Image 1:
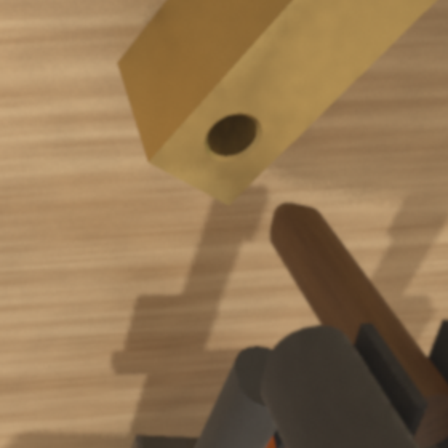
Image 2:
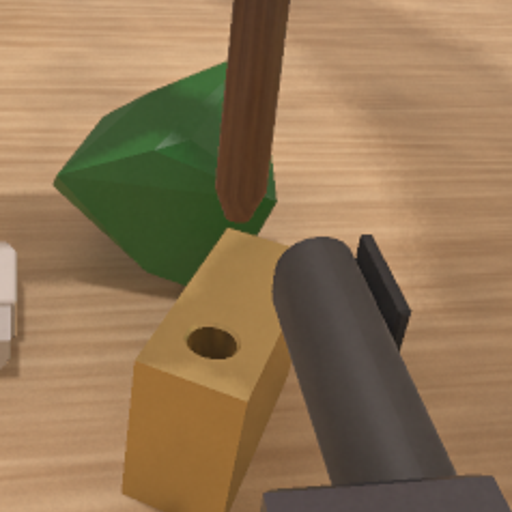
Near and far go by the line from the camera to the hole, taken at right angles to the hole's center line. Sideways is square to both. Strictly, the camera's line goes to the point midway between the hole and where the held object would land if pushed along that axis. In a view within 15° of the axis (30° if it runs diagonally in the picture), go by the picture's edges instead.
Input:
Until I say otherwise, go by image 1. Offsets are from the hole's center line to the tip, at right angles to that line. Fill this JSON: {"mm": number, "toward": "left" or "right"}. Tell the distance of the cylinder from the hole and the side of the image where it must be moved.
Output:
{"mm": 3, "toward": "left"}

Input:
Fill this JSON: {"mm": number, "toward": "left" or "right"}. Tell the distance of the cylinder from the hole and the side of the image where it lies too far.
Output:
{"mm": 3, "toward": "right"}

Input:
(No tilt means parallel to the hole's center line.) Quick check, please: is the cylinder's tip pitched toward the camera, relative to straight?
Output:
No

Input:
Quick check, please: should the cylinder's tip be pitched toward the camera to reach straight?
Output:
Yes

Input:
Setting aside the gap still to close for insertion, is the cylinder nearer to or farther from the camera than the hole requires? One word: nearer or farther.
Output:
nearer

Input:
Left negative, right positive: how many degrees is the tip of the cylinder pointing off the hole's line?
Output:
-5°

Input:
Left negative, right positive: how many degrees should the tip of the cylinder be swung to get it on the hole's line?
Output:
5°
